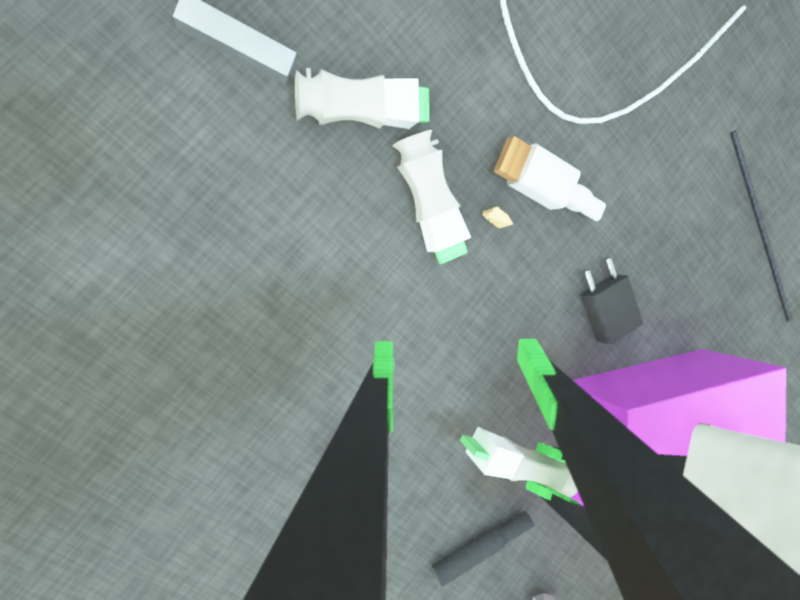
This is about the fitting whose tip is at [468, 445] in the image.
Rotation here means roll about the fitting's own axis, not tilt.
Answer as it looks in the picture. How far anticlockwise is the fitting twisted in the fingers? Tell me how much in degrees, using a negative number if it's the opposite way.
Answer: -15
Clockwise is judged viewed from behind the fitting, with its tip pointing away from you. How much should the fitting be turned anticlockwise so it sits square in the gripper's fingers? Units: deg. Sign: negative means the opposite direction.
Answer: -15
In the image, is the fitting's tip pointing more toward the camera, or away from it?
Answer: toward
